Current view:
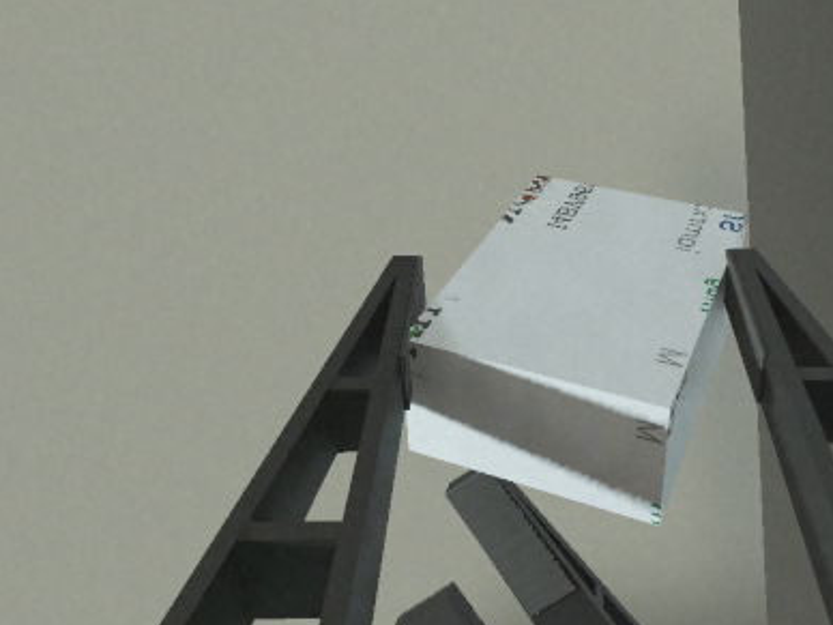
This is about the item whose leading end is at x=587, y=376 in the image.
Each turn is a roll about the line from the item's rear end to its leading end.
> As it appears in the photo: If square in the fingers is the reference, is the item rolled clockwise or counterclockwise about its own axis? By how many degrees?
Clockwise, 22°
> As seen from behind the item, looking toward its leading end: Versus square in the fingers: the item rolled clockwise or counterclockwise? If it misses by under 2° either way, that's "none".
Clockwise
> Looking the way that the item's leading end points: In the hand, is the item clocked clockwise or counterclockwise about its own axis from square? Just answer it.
Clockwise
